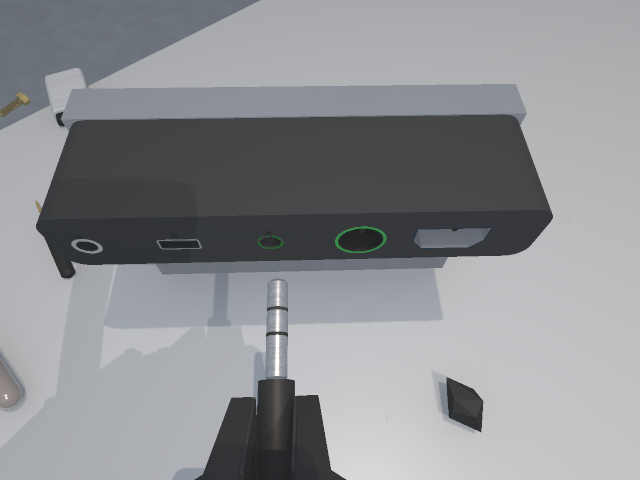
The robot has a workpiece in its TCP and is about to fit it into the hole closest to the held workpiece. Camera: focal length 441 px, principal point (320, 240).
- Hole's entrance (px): (270, 242)
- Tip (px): (277, 280)
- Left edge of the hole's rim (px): (260, 242)
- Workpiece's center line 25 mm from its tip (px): (276, 363)
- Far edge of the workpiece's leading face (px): (277, 283)
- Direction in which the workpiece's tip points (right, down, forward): [-0.03, -0.91, 0.41]
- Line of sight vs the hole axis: 59 degrees
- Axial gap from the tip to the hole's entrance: 14.4 mm
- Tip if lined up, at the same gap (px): (269, 282)
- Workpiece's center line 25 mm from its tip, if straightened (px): (276, 360)
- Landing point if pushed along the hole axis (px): (278, 241)
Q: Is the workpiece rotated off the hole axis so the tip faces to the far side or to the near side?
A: Near side
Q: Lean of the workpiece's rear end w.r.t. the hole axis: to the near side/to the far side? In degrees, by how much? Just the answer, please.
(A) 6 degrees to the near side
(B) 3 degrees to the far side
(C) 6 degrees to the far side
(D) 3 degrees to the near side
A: C
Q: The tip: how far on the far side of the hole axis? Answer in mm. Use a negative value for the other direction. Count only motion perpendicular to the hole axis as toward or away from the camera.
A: -0.8
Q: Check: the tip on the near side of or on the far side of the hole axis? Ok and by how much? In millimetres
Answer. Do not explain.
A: 0.8 mm to the near side
